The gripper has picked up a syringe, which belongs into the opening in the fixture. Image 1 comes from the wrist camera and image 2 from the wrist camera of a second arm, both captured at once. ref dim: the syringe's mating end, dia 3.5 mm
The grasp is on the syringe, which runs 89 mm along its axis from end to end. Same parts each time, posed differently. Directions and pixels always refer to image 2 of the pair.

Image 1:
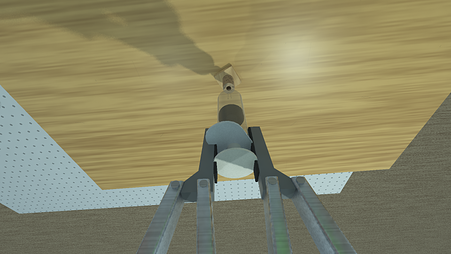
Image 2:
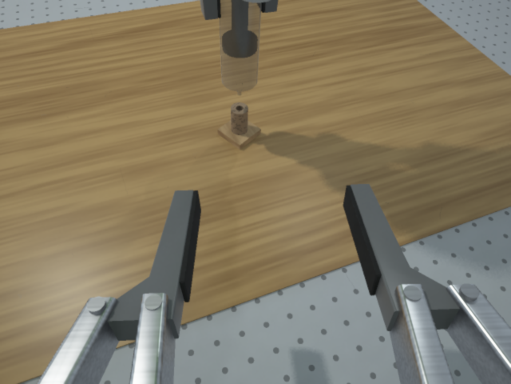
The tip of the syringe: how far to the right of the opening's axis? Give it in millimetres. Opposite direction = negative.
0.0
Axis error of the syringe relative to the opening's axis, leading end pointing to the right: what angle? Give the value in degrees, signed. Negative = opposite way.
0.0
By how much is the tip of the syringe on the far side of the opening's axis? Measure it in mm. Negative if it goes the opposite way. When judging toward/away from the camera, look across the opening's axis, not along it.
0.0
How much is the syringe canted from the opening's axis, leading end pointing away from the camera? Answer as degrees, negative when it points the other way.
0.0
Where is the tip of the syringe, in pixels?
[239, 94]
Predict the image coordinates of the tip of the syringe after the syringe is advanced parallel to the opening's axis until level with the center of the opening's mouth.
[239, 108]
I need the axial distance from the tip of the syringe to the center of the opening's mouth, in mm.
12.2 mm

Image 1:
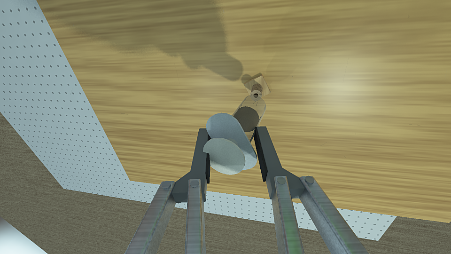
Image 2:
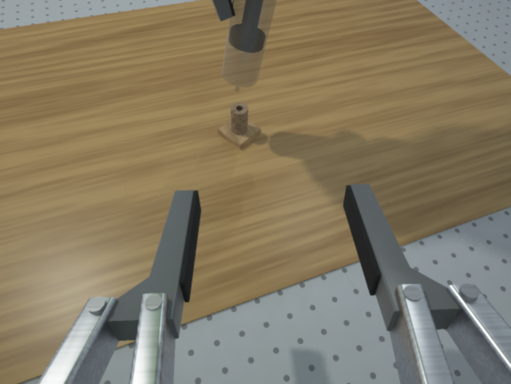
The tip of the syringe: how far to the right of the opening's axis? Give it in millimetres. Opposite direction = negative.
-1.8
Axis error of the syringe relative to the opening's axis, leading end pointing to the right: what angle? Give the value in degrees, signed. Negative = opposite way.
-9.3
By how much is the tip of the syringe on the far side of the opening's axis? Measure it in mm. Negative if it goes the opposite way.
-0.5
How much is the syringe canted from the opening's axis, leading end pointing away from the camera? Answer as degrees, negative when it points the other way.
-2.5
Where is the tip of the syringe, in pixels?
[236, 90]
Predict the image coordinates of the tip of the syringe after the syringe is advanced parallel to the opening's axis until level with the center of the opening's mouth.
[236, 108]
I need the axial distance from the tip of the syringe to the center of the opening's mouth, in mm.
15.5 mm

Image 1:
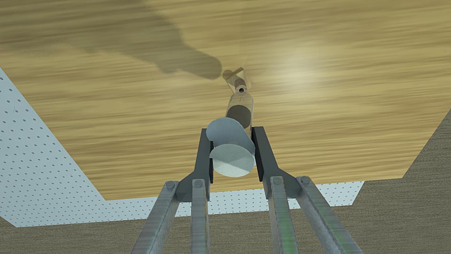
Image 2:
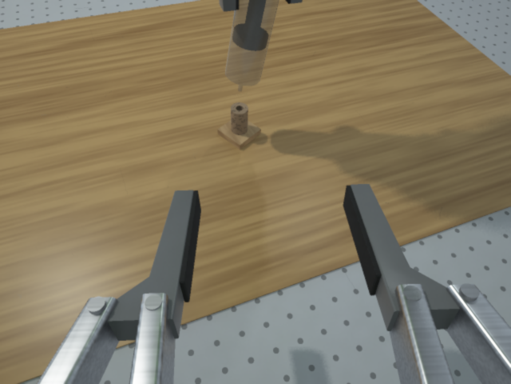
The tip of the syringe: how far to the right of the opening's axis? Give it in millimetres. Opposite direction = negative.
+0.2
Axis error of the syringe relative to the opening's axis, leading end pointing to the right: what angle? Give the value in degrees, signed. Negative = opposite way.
-9.4
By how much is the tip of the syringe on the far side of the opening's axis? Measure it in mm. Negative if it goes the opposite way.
+1.1
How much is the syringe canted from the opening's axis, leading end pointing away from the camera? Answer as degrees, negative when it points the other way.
-4.8
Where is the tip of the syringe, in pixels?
[239, 90]
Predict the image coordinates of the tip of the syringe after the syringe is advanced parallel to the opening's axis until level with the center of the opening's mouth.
[239, 107]
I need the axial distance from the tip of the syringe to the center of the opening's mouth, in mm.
14.4 mm
